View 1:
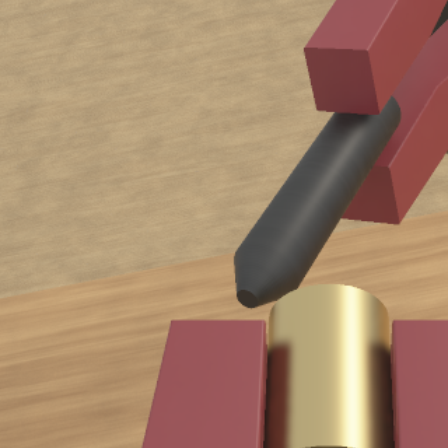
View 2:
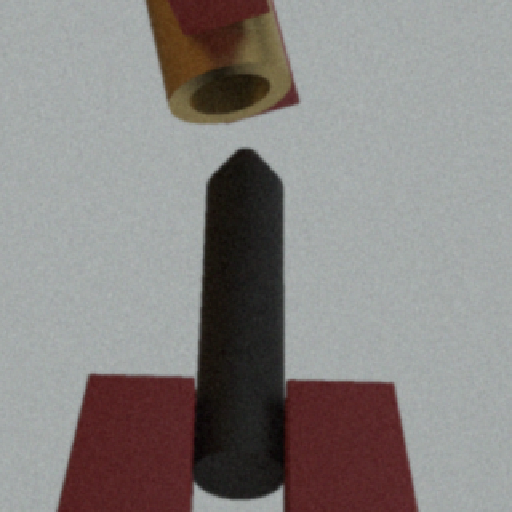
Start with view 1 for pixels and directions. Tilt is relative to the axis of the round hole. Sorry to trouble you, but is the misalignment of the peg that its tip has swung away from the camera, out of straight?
No
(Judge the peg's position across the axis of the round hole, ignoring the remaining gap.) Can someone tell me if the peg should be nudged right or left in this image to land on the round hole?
It should be nudged right.
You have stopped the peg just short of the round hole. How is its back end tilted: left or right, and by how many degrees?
Right, 22.8°
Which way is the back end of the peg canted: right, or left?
It's canted right.
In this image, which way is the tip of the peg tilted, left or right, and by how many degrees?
Left, 22.8 degrees
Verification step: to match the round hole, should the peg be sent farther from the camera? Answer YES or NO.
NO
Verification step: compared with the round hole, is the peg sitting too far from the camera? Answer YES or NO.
YES
